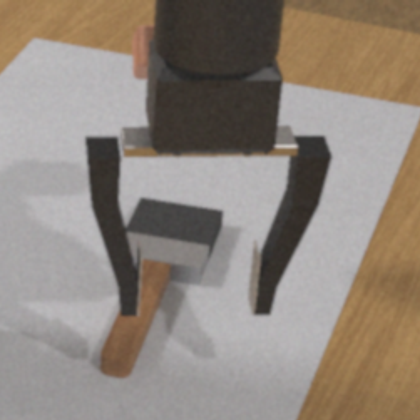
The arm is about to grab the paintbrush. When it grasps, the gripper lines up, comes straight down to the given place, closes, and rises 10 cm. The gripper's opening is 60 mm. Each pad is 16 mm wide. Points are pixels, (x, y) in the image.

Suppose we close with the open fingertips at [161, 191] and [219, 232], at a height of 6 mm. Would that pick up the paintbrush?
No
